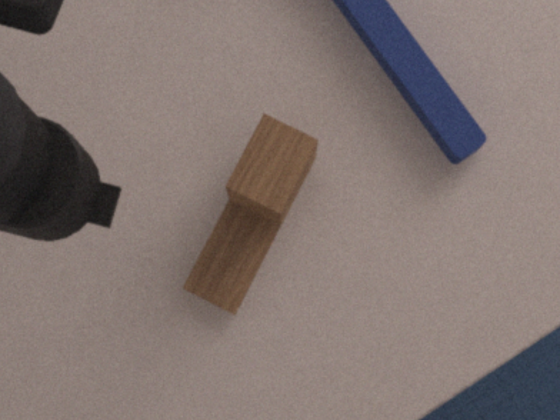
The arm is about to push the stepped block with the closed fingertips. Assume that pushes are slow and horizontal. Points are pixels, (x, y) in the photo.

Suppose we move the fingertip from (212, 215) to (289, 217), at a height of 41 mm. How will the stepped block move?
It slides, and turns counterclockwise by about 10° (seen from above).

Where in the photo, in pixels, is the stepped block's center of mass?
(264, 188)

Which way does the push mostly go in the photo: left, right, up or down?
right
